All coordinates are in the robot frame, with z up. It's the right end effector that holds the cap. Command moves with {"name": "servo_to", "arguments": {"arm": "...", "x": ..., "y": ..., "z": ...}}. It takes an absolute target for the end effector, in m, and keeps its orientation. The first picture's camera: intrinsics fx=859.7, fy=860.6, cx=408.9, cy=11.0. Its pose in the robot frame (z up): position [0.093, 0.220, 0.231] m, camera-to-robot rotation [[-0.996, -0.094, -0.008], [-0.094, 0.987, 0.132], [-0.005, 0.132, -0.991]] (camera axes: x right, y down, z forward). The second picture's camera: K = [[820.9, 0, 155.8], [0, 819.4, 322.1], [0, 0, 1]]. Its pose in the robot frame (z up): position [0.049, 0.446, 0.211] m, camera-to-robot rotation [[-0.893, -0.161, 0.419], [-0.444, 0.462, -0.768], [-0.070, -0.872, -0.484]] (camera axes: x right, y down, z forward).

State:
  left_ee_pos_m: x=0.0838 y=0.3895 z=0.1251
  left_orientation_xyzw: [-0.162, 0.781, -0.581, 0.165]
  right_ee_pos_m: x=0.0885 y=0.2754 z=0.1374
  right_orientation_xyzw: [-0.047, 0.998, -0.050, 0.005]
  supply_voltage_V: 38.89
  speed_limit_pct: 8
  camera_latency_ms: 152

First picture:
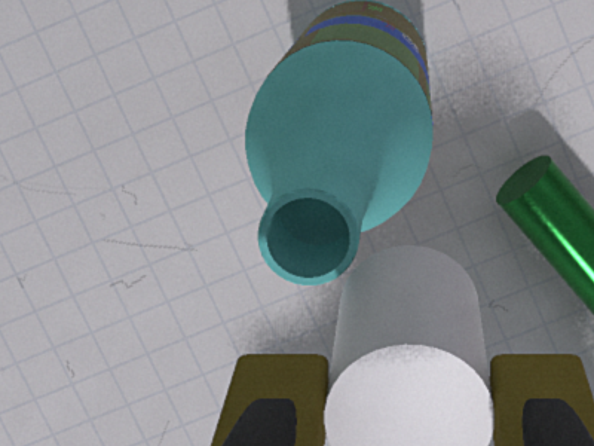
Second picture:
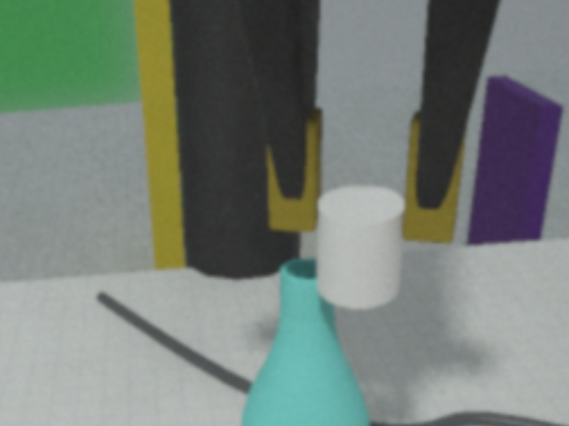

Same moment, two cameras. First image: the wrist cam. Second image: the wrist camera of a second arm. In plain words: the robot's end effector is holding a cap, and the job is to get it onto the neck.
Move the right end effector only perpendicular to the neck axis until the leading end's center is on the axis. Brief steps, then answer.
Now at x=0.0885 y=0.2754 z=0.1374
Move by x=0.0143 y=-0.0079 z=0.0000
x: 0.0885 + 0.0143 = 0.1028
y: 0.2754 - 0.0079 = 0.2675
z: 0.1374 + 0.0000 = 0.1374
Answer: {"name": "servo_to", "arguments": {"arm": "right", "x": 0.1028, "y": 0.2675, "z": 0.1374}}
